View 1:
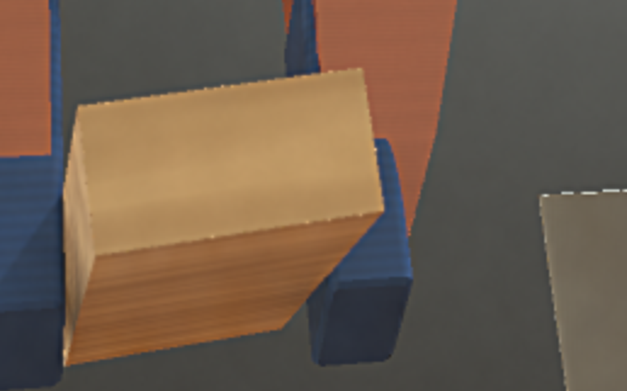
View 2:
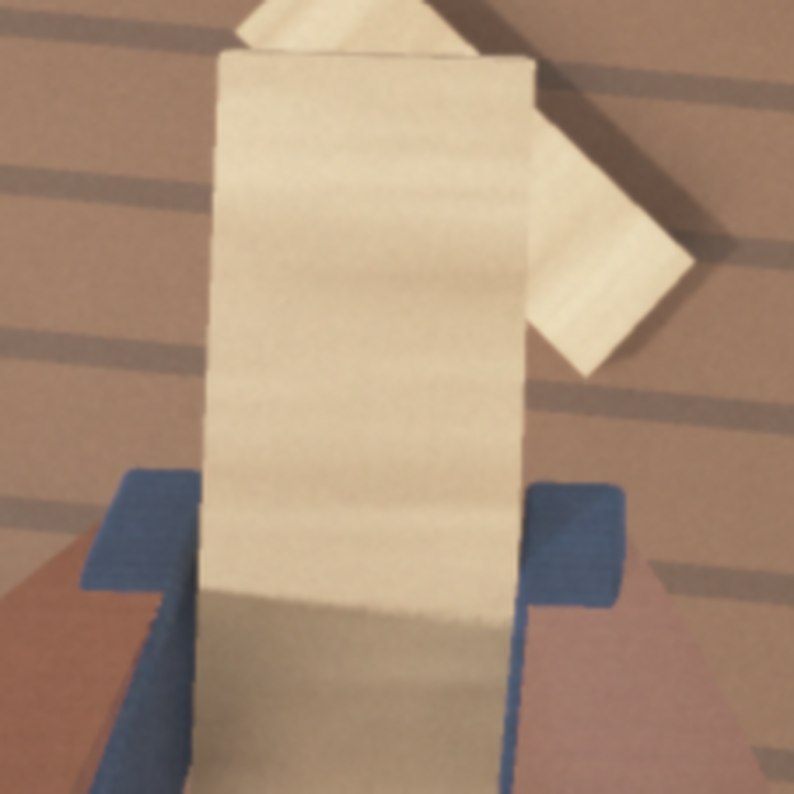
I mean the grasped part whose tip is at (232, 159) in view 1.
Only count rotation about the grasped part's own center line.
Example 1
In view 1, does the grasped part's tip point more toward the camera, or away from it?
toward
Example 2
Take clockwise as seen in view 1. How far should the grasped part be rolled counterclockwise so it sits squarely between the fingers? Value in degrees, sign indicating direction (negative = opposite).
-6
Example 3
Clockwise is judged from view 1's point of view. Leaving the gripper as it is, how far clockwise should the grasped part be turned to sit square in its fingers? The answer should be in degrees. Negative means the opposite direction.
6
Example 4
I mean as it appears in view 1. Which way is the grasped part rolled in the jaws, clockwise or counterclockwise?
counterclockwise
